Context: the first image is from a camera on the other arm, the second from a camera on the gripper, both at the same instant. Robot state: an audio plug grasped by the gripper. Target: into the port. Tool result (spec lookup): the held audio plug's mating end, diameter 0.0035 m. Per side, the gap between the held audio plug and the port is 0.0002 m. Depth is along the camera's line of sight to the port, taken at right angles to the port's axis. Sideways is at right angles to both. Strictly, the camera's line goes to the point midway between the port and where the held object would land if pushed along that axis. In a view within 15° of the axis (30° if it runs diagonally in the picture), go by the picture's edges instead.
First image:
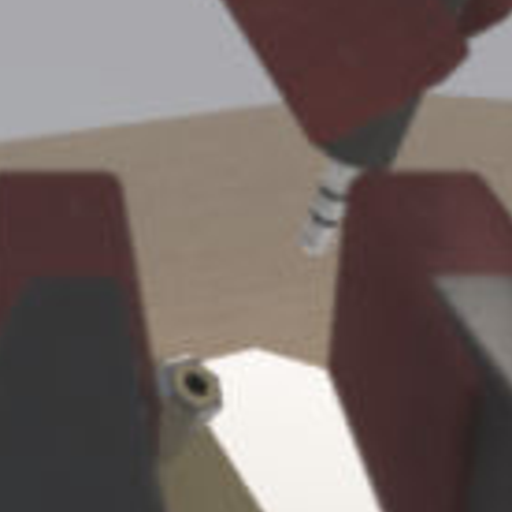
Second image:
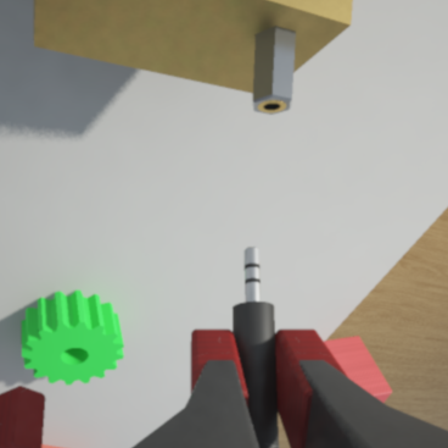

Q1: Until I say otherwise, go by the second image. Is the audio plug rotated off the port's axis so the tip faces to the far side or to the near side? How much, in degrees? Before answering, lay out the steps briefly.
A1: If it were straight, the audio plug would be seen about 83° from end-on
It's seen about 66° from end-on
Its rear end leans 83 - 66 = 17° to the near side, so its tip points to the far side
Final answer: Far side, 17°
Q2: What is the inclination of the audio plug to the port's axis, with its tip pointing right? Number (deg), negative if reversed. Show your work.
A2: Tip at (251, 248)
30 mm back along its center line: (254, 378)
If it were straight, that would be at (245, 377)
The difference has a component of 9.3 px right
At about 4.42 px/mm, that's 9.3 / 4.42 = 2.1 mm
Its rear end leans asin(2.1 / 30) = 4° that way, so its tip points left
Final answer: -4
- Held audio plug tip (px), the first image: (312, 246)
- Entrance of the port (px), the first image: (195, 384)
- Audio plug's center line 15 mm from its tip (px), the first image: (356, 138)
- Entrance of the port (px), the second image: (271, 106)
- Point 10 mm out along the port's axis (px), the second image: (269, 153)
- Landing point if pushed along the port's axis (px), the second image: (258, 104)
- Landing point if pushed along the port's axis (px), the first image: (177, 391)
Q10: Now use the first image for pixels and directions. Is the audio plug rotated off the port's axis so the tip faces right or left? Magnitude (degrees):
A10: Right, 17°
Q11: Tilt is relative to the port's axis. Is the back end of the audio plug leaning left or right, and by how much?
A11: Left, 17°
